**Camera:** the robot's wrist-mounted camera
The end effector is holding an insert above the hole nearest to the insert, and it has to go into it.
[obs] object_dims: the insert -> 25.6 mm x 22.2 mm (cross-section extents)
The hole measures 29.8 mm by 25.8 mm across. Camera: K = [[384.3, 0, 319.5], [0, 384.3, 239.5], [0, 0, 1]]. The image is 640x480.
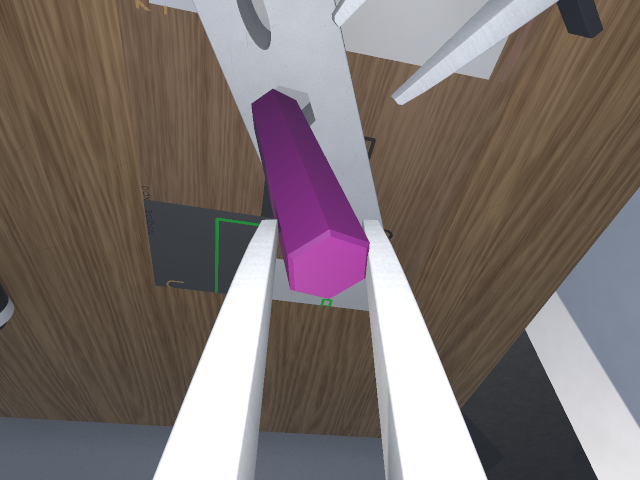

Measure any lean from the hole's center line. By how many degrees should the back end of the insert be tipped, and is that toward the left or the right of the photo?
12°, toward the left.

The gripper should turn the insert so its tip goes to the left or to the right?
So the tip goes to the right.

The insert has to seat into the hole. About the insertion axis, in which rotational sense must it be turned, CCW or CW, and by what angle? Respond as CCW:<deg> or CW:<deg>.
CCW:15

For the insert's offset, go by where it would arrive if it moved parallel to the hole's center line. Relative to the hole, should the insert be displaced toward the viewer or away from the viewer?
Away from the viewer

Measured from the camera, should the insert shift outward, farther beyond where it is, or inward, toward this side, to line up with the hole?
Outward

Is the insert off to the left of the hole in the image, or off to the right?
It's off to the left.

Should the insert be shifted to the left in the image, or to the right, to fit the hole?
It should be shifted to the right.

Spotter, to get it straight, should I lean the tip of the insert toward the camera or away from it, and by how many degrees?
Toward the camera, 5°
